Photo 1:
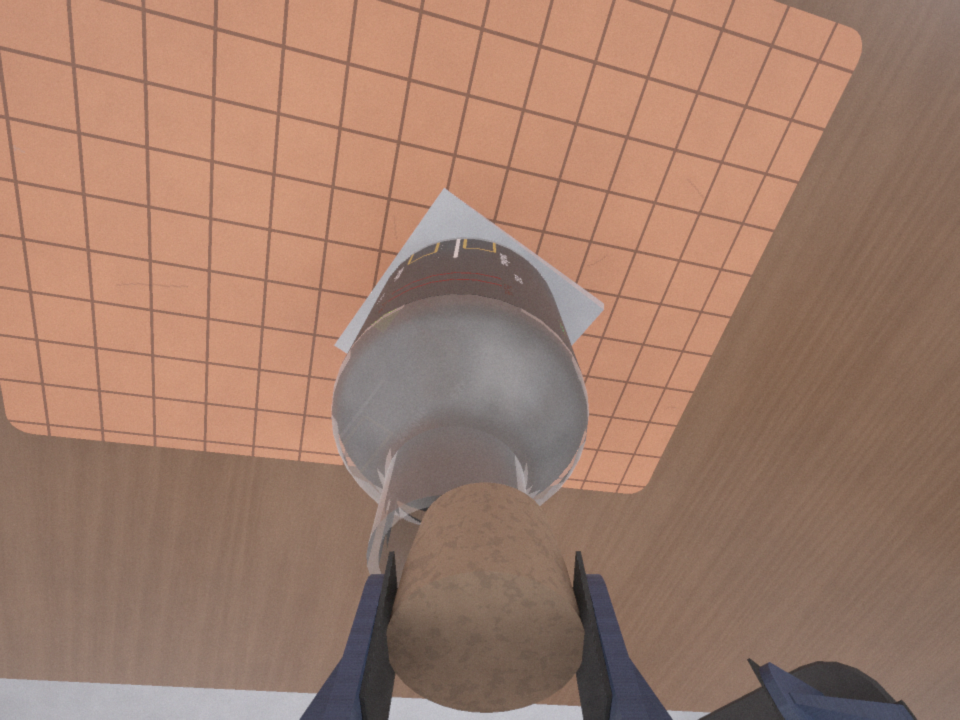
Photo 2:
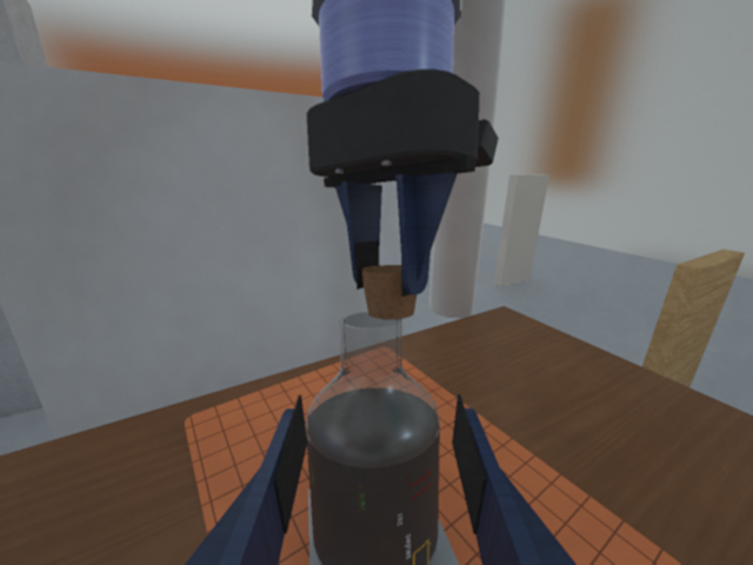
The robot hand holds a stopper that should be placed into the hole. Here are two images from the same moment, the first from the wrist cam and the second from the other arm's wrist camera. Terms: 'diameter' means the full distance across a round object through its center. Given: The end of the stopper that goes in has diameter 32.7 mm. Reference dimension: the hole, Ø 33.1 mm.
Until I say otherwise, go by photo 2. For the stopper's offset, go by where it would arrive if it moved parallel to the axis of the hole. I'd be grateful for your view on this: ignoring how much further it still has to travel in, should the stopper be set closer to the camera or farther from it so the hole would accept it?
closer
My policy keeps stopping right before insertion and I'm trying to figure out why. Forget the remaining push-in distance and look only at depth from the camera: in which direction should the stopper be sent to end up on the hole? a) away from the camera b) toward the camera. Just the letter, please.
b
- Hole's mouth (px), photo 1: (450, 562)
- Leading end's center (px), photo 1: (484, 536)
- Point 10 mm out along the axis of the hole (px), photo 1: (447, 596)
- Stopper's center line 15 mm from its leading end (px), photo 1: (485, 589)
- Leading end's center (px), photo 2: (391, 313)
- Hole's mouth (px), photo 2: (370, 319)
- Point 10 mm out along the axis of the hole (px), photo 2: (370, 303)
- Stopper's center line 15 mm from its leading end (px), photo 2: (390, 289)
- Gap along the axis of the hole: 3.0 mm
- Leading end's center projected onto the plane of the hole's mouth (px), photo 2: (391, 317)
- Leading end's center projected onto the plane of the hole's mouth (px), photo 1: (484, 526)
